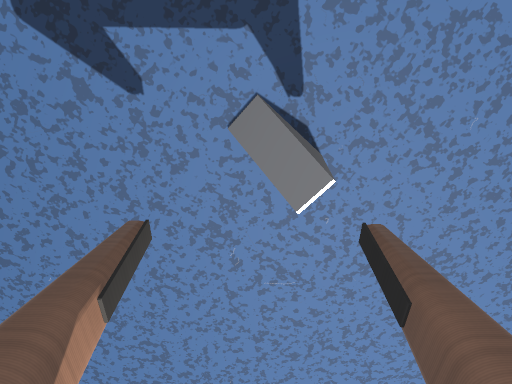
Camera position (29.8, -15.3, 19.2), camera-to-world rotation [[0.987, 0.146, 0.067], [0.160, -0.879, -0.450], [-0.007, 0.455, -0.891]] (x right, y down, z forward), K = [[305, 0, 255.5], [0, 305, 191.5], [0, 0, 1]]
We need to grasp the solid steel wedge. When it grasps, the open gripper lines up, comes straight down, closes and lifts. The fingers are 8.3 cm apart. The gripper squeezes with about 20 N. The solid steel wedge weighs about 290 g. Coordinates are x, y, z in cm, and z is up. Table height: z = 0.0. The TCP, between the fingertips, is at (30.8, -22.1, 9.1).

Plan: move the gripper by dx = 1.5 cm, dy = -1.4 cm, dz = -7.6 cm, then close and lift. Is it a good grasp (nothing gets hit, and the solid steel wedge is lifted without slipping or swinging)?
No
